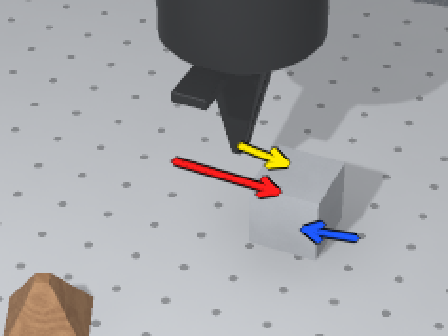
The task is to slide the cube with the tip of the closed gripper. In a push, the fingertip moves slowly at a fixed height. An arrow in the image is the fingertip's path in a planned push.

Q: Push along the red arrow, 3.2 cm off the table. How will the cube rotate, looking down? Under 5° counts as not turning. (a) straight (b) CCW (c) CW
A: b
